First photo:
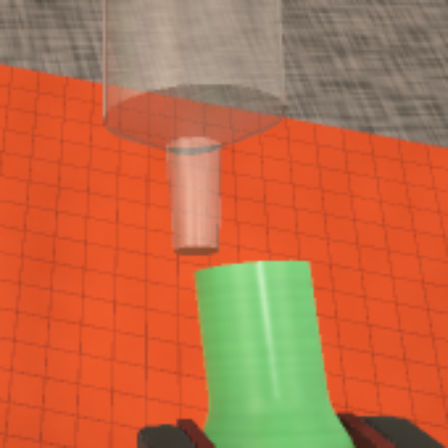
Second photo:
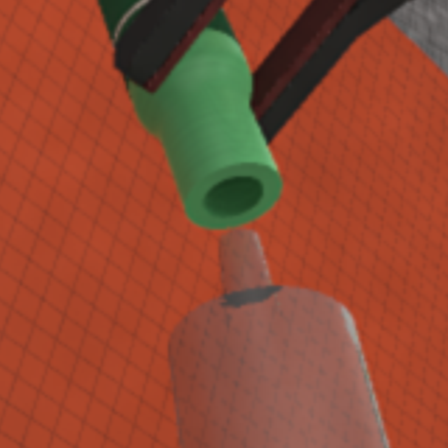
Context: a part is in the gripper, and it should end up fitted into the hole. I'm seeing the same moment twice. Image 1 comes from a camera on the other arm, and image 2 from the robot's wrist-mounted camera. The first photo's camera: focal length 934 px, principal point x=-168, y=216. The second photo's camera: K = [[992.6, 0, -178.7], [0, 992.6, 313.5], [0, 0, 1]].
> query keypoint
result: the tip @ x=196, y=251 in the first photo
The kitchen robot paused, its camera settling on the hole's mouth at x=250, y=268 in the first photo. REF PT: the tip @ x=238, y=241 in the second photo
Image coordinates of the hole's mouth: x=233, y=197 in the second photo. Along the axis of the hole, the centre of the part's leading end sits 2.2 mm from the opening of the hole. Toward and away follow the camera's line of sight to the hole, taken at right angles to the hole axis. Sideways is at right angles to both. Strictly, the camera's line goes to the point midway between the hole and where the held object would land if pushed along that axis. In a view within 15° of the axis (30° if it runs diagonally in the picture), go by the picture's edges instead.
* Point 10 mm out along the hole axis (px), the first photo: x=237, y=165
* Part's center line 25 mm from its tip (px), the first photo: x=188, y=18
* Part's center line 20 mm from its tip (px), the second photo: x=268, y=393
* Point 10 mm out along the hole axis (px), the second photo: x=260, y=268
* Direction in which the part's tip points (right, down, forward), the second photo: [0.11, -0.77, 0.62]
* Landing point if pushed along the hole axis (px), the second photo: x=232, y=226
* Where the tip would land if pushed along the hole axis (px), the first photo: x=198, y=274
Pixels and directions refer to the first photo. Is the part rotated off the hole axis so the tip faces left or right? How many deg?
Left, 4.4°
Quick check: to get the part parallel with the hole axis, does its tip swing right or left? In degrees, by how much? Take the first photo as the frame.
Right, 4.4°
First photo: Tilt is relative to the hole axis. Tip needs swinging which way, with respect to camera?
Away from the camera.
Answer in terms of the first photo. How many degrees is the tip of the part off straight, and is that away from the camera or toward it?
6.4°, toward the camera
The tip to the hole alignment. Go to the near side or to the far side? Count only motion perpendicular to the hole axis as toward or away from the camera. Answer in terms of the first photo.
Near side
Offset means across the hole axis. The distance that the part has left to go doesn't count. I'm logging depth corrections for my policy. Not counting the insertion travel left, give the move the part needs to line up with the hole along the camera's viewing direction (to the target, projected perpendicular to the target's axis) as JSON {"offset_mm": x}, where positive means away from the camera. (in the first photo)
{"offset_mm": -1.2}
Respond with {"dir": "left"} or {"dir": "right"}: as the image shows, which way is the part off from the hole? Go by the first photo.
{"dir": "left"}
